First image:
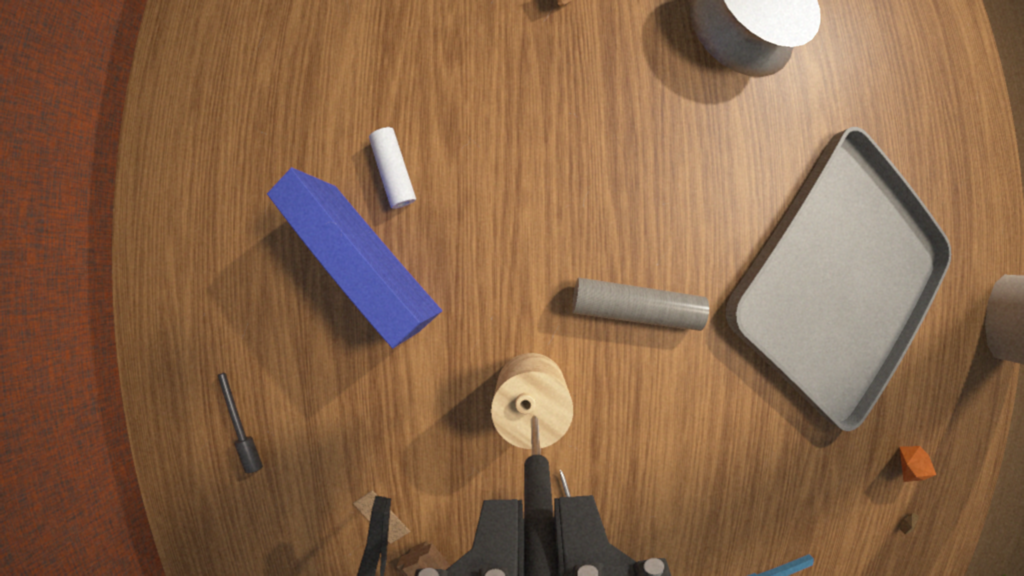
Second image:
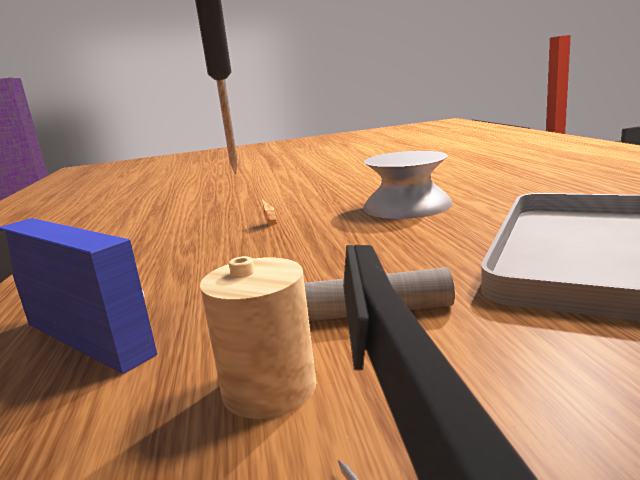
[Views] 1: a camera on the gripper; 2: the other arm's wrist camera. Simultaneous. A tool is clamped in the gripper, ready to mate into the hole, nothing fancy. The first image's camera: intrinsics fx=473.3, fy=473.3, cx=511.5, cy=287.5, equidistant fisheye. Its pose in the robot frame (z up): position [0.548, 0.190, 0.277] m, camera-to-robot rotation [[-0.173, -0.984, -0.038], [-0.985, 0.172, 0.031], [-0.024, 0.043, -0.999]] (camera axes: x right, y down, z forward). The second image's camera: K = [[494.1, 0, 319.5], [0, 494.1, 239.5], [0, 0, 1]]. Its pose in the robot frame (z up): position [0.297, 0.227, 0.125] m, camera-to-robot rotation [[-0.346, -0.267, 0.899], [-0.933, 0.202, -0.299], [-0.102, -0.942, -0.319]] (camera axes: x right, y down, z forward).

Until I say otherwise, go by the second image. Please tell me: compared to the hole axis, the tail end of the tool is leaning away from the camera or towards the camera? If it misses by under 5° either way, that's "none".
towards
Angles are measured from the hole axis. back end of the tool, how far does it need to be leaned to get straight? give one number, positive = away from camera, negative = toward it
+9.1°
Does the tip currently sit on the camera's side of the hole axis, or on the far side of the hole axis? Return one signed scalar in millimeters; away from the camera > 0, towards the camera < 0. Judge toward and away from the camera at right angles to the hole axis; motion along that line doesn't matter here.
5.7
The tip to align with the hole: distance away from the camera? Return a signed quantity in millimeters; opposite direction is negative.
-5.7
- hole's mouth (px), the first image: [525, 405]
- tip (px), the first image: [534, 414]
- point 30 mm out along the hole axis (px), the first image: [525, 425]
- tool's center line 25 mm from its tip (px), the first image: [535, 445]
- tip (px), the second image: [235, 173]
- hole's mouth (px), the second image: [240, 260]
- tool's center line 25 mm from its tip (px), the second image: [225, 109]
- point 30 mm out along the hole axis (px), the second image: [228, 187]
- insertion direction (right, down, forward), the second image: [0.10, 0.94, 0.32]
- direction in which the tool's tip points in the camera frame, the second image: [0.07, 0.88, 0.46]
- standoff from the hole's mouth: 33.6 mm
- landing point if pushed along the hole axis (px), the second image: [248, 254]
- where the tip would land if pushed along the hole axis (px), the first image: [532, 393]
